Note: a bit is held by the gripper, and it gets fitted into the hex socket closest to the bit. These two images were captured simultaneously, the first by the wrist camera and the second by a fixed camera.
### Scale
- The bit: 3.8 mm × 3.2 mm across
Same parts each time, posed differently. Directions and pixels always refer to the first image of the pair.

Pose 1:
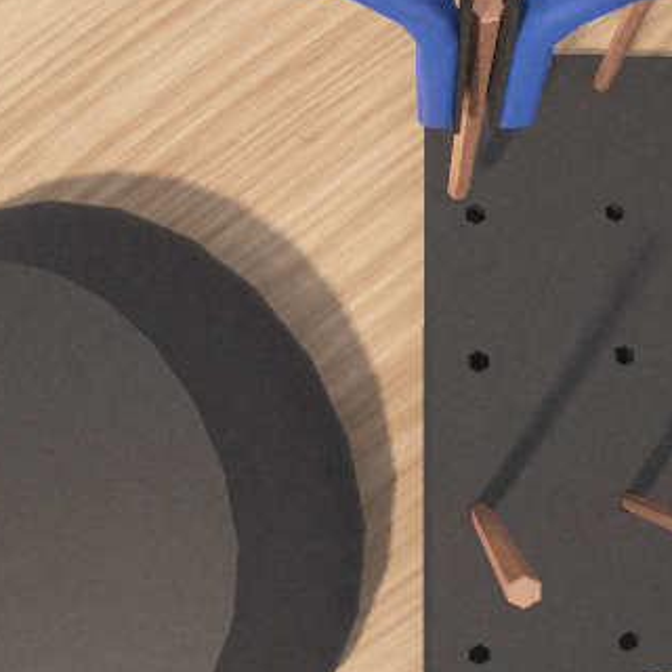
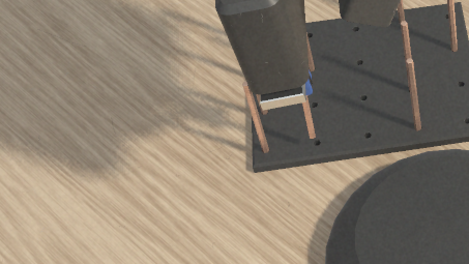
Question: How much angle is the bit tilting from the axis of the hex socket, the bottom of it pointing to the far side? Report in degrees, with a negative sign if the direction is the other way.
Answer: 1
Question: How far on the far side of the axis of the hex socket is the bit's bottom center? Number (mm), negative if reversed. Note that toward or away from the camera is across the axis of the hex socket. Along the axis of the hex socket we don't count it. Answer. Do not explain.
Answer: 0.3
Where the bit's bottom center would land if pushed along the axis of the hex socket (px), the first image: [455, 208]

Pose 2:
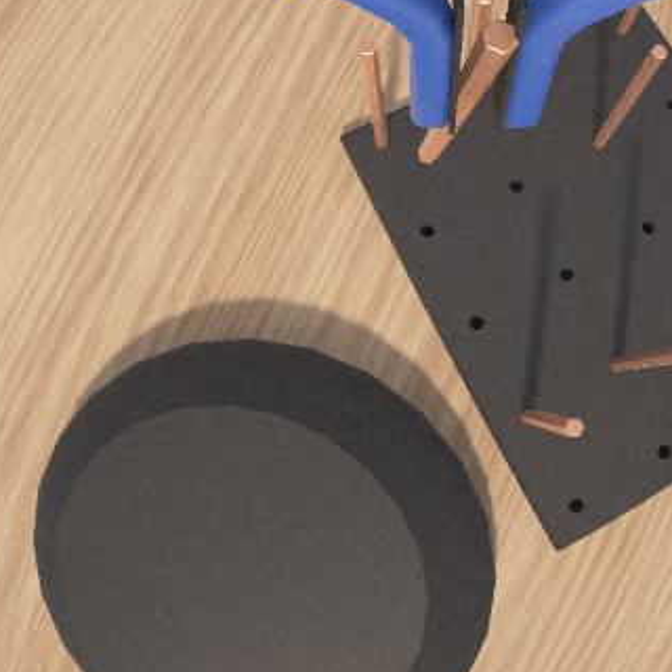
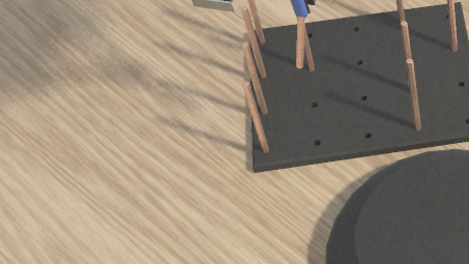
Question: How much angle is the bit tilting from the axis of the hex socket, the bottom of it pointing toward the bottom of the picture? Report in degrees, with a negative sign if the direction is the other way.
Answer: -9
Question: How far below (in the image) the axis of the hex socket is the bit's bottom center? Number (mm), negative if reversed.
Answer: 1.1
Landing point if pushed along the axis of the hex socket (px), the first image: [425, 233]

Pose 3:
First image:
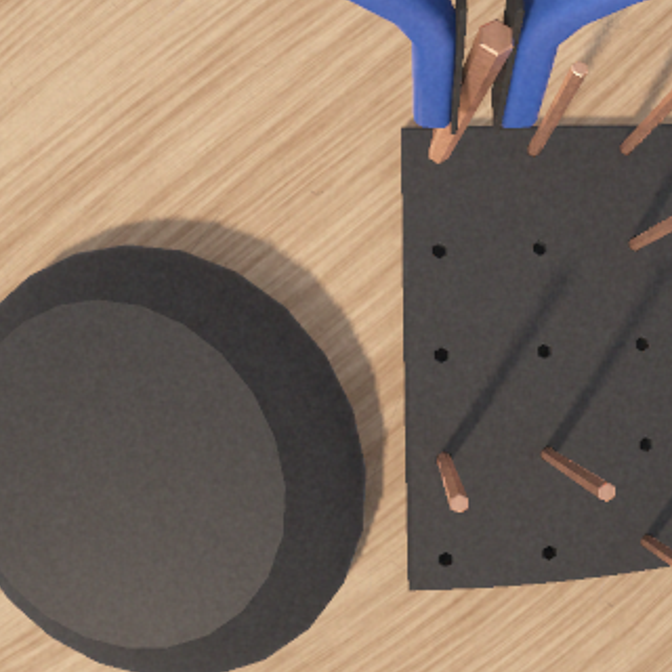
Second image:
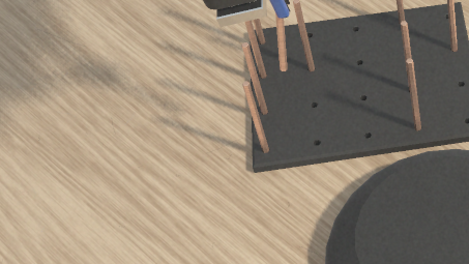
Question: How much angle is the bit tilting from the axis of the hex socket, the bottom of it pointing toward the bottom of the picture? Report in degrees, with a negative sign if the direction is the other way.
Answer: -7
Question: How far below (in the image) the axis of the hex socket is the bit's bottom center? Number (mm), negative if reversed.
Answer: -7.2
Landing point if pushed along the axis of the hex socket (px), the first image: [428, 224]

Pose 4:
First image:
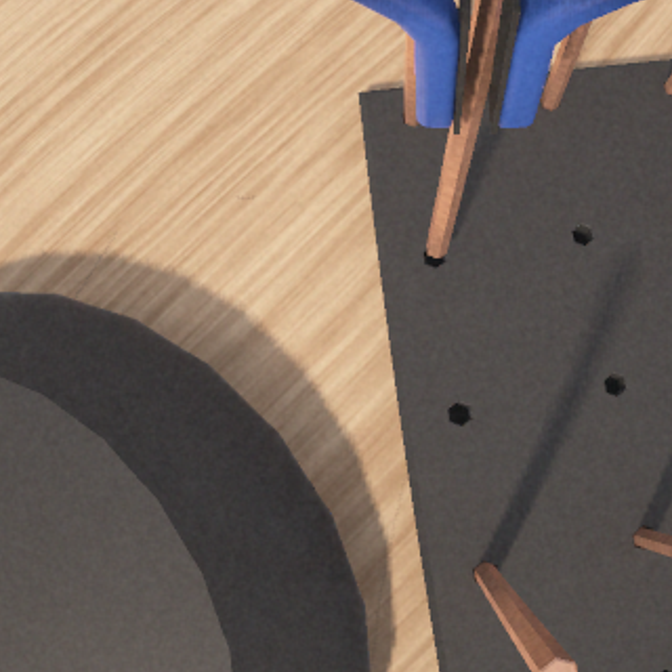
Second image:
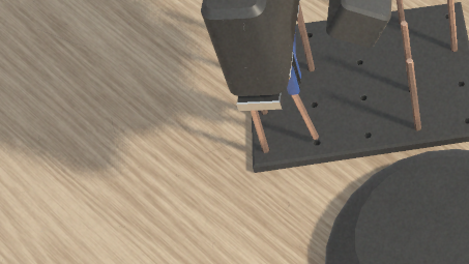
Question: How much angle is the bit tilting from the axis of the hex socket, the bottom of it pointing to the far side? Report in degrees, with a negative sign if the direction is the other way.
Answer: -11
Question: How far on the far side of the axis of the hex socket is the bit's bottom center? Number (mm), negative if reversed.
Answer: -0.2
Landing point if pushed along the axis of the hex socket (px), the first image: [435, 257]

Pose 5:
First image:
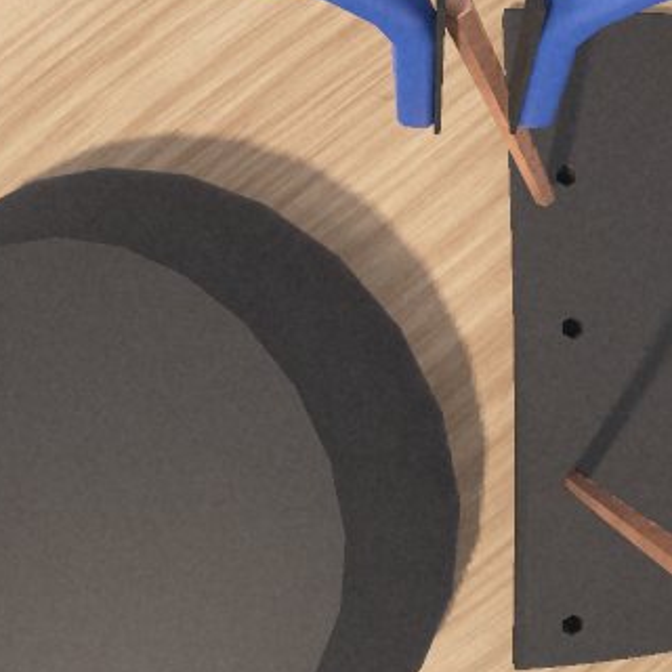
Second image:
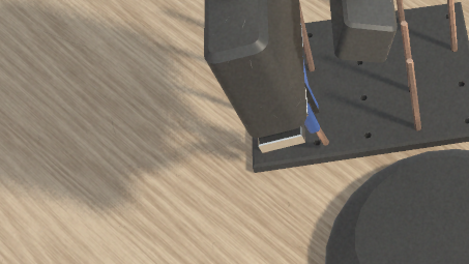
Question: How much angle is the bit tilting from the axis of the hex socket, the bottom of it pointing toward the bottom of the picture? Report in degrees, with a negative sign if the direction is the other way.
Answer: 5
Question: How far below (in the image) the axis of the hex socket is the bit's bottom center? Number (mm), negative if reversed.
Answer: 5.5
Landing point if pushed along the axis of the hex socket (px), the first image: [539, 204]
